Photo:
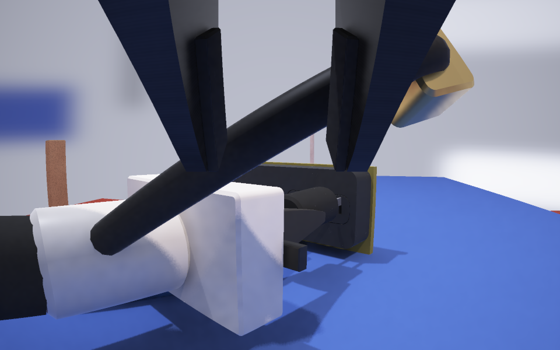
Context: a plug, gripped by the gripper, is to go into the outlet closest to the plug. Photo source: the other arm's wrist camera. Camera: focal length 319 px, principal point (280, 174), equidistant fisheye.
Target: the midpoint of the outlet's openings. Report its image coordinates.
(333, 208)
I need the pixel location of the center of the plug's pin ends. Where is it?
(333, 200)
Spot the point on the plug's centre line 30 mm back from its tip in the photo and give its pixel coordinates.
(313, 207)
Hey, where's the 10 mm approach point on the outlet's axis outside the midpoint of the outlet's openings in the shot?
(327, 210)
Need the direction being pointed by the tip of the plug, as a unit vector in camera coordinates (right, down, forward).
[0.65, -0.11, 0.75]
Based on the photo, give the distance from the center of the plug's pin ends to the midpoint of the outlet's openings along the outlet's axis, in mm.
5 mm
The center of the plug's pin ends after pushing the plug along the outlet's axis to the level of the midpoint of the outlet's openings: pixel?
(337, 199)
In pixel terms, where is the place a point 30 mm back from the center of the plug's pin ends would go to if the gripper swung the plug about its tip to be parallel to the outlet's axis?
(313, 205)
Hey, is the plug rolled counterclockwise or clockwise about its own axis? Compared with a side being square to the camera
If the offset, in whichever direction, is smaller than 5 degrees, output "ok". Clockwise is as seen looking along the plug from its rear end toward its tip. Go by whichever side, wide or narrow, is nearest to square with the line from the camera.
Clockwise
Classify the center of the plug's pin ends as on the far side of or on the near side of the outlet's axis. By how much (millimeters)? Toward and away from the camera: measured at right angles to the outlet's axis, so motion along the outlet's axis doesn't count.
Near side, 5 mm
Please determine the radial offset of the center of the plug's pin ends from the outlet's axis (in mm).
9 mm
